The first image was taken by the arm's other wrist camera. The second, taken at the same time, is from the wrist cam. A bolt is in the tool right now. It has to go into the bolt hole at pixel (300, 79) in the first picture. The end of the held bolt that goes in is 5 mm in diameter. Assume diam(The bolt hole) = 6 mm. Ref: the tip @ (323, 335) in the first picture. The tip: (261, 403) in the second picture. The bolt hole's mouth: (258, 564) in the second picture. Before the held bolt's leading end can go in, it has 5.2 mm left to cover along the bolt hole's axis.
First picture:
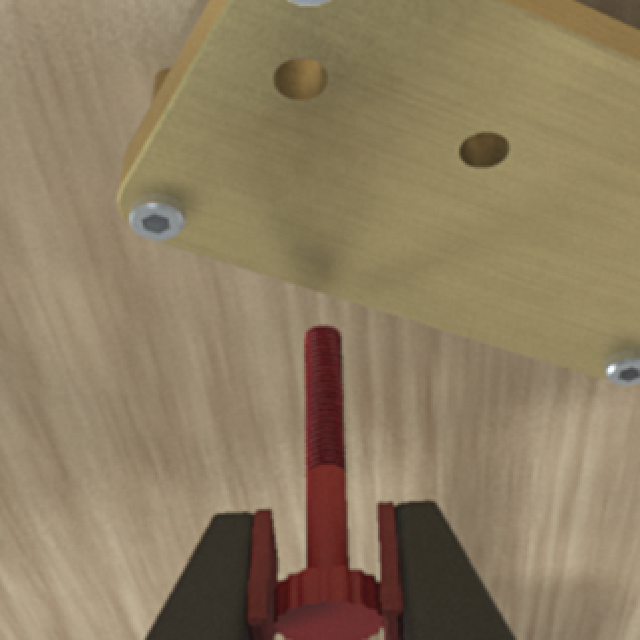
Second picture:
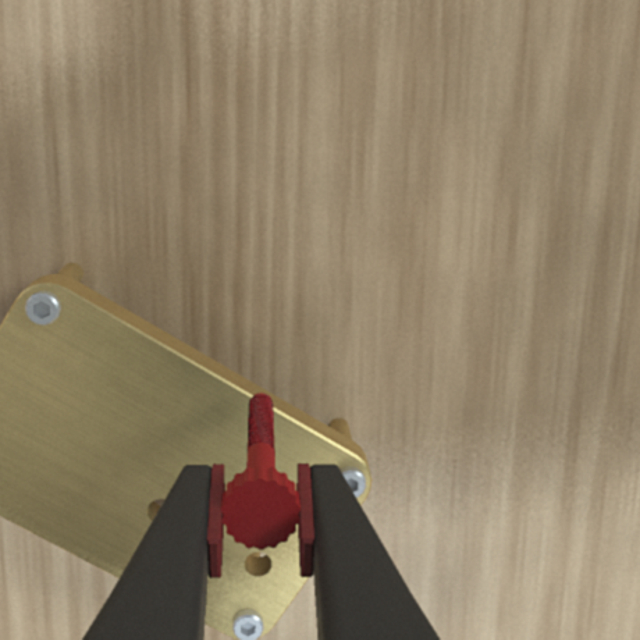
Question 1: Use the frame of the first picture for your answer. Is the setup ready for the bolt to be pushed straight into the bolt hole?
No. Shift the bolt 2.2 mm to the left and 39.4 mm nearer to the camera. Then guide it straight in.
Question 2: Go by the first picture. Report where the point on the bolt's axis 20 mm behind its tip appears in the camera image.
(326, 474)
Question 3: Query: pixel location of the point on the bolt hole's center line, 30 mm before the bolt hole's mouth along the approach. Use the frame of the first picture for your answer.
(301, 298)
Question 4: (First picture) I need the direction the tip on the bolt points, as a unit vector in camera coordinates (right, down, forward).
[-0.04, -0.71, 0.71]
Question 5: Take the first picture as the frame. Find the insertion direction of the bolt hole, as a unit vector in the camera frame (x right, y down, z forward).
[-0.04, -0.71, 0.71]
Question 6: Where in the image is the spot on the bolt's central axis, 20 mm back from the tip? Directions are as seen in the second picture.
(260, 455)
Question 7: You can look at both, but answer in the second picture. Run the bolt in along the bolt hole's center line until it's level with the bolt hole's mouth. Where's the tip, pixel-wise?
(261, 392)
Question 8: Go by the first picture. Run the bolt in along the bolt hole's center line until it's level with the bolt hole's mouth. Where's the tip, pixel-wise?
(322, 303)
